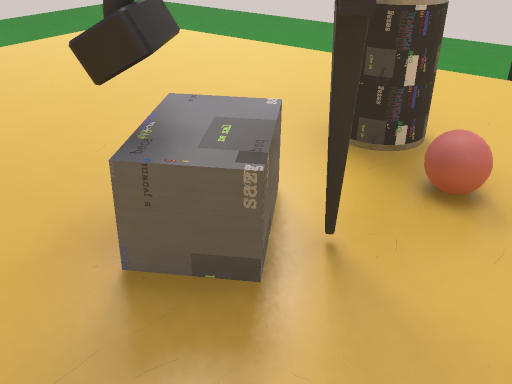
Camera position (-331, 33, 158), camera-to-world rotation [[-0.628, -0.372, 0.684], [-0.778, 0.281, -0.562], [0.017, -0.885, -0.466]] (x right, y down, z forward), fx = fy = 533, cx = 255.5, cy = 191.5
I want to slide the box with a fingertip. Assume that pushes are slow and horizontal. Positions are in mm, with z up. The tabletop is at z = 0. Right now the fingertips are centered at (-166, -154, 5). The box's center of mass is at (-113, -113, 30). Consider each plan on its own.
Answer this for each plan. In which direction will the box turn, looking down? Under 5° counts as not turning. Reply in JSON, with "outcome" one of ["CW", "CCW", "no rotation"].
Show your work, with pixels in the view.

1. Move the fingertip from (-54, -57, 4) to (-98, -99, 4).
Center of mass: (209, 176)
Path: (74, 205) to (175, 213)
Looking along the push, its line passes 1 mm left of the center of mass.
That leaves almost no lever to turn it.
Answer: {"outcome": "no rotation"}

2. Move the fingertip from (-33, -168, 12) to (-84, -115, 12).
Center of mass: (209, 176)
Path: (210, 139) to (185, 185)
Looking along the push, its line passes 19 mm right of the center of mass.
Pushing on the right turns it counterclockwise.
Answer: {"outcome": "CCW"}

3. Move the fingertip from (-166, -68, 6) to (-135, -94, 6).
Center of mass: (209, 176)
Path: (194, 290) to (203, 242)
Looking along the push, its line passes 1 mm left of the center of mass.
That leaves almost no lever to turn it.
Answer: {"outcome": "no rotation"}

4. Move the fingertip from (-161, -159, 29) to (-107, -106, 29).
Center of mass: (209, 176)
Path: (332, 186) to (193, 177)
Looking along the push, its line passes 1 mm left of the center of mass.
That leaves almost no lever to turn it.
Answer: {"outcome": "no rotation"}

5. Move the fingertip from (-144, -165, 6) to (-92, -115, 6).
Center of mass: (209, 176)
Path: (315, 208) to (193, 199)
Looking along the push, its line passes 16 mm right of the center of mass.
Pushing on the right turns it counterclockwise.
Answer: {"outcome": "CCW"}
